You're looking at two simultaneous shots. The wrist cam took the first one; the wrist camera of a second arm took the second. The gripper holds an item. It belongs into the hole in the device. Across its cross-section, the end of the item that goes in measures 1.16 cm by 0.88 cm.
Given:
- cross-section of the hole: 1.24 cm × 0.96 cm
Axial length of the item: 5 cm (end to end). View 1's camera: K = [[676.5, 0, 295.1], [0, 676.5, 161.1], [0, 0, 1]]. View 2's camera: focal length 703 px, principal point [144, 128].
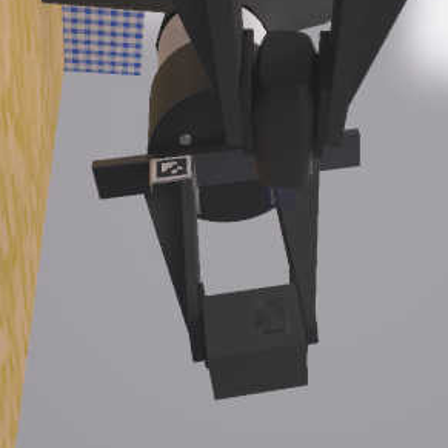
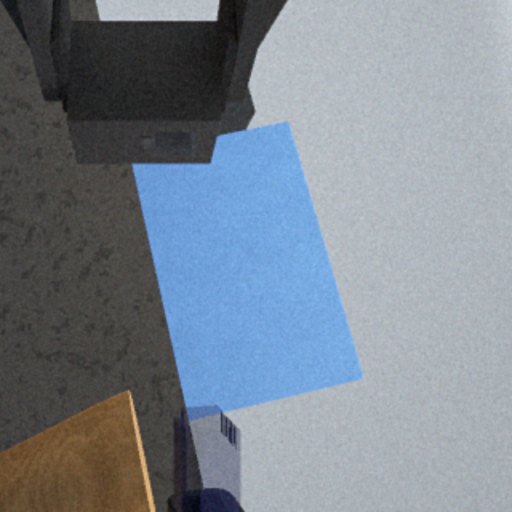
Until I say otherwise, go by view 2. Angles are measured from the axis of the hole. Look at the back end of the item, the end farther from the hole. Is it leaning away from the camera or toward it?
Away
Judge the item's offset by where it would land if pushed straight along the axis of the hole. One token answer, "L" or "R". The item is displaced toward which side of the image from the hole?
R
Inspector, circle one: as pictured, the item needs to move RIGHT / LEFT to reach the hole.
Left
